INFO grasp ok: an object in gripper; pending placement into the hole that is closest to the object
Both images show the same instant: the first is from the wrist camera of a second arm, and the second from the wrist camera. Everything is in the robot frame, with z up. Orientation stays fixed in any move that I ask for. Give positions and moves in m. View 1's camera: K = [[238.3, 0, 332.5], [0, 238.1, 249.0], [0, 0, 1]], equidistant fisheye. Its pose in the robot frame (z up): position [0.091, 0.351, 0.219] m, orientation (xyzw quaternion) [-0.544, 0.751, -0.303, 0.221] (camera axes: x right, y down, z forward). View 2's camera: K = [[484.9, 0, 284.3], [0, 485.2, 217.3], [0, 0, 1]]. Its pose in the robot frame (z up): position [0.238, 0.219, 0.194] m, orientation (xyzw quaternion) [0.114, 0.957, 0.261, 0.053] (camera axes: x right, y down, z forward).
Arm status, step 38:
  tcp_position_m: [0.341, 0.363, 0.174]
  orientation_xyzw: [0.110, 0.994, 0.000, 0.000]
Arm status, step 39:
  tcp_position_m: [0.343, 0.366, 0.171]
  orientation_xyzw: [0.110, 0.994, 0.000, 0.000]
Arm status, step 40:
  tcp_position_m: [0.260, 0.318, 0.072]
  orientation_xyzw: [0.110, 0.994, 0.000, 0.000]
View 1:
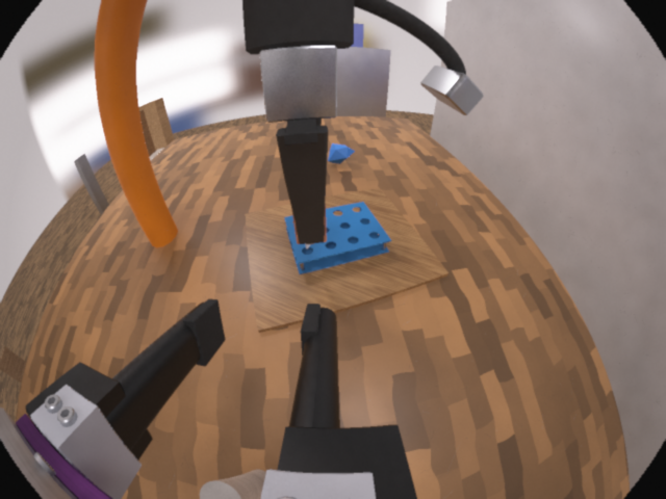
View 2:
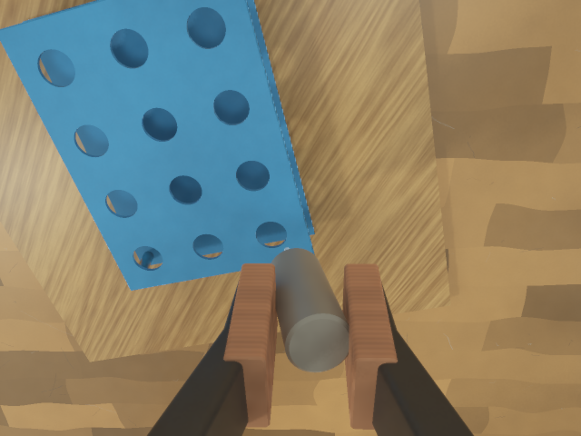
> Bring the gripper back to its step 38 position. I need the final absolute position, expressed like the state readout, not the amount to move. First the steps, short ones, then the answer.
Now at [0.260, 0.318, 0.072]
Move by [0.081, 0.045, 0.102]
x: 0.260 + 0.081 = 0.341
y: 0.318 + 0.045 = 0.363
z: 0.072 + 0.102 = 0.174
So: [0.341, 0.363, 0.174]

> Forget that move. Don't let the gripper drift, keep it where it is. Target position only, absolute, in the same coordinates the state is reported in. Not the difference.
[0.260, 0.318, 0.072]
